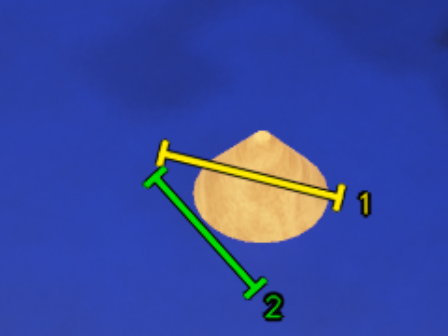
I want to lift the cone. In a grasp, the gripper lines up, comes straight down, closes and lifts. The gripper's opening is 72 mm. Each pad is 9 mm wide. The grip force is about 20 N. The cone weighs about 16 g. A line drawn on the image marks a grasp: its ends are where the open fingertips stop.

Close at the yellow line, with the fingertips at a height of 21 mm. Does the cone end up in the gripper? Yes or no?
No
